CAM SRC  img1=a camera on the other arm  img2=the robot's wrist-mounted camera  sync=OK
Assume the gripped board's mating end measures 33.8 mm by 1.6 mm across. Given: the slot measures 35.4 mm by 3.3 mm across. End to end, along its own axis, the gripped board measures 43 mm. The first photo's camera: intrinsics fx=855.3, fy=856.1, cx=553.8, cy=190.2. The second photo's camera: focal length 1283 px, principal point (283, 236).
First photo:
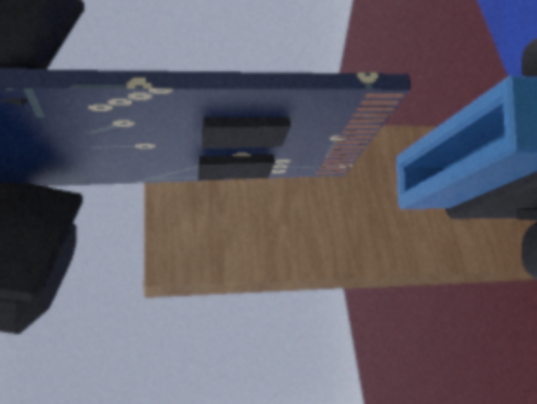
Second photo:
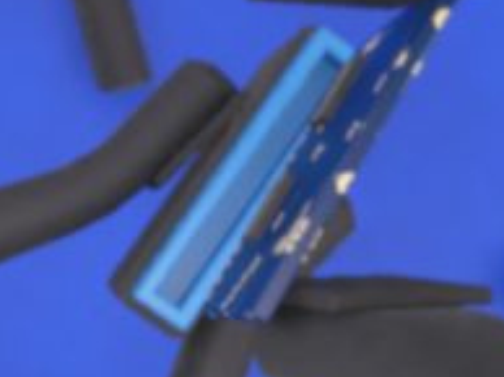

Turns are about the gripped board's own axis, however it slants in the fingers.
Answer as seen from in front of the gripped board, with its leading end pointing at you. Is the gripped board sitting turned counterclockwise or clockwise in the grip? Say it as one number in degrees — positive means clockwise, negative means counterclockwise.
-32

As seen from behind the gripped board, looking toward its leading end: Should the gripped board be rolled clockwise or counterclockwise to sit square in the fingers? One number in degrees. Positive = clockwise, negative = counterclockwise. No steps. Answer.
-32

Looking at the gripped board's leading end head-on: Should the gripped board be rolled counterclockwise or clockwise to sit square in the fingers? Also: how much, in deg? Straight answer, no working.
Clockwise, 32 deg
